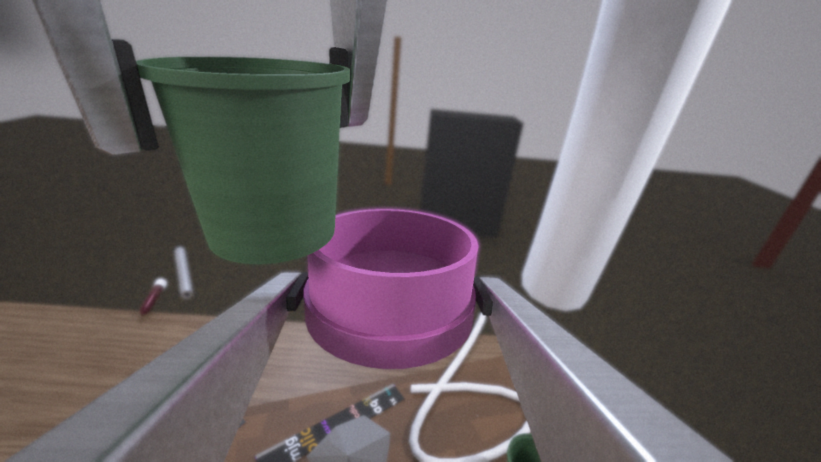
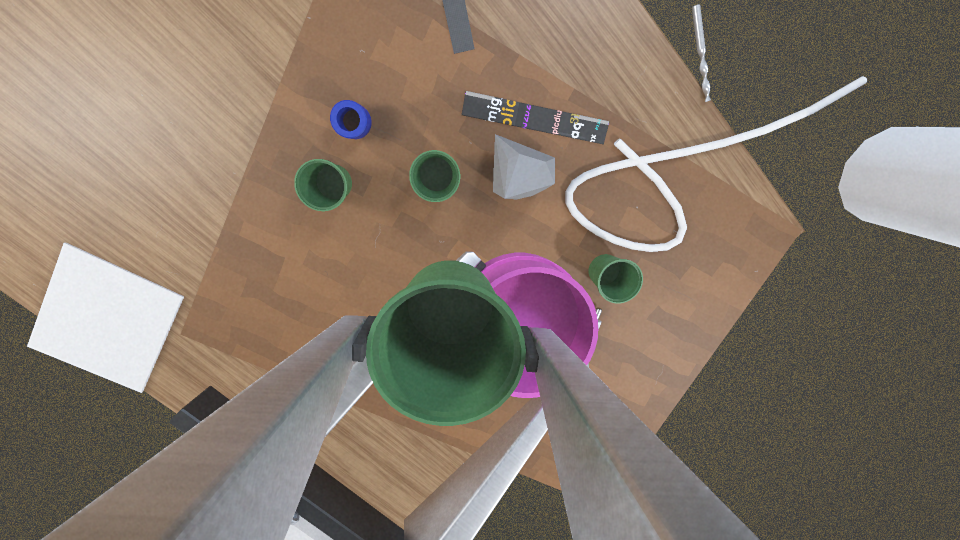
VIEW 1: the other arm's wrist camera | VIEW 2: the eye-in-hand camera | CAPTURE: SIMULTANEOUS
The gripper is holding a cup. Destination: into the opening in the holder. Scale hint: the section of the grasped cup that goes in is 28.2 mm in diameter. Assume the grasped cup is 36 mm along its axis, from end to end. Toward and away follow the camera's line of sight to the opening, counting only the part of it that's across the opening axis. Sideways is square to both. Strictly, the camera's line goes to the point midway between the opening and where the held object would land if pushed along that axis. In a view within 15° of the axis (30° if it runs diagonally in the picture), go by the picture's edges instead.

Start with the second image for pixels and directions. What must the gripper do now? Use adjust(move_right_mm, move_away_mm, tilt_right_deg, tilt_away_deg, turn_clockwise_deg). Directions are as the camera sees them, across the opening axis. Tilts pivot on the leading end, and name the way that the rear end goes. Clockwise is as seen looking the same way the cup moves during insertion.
adjust(18.9, 23.6, 6, -2, 0)
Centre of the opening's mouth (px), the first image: [393, 235]
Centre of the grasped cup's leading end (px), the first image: [274, 231]
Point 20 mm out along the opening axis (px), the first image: [397, 162]
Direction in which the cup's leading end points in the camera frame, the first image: [-0.06, 0.88, 0.48]
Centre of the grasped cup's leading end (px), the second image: [450, 304]
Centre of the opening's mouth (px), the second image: [532, 334]
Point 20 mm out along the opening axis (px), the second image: [549, 356]
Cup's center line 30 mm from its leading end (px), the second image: [447, 345]
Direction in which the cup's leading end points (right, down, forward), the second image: [-0.04, -0.26, 0.97]
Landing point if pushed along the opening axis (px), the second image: [449, 300]
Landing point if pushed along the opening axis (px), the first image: [275, 247]
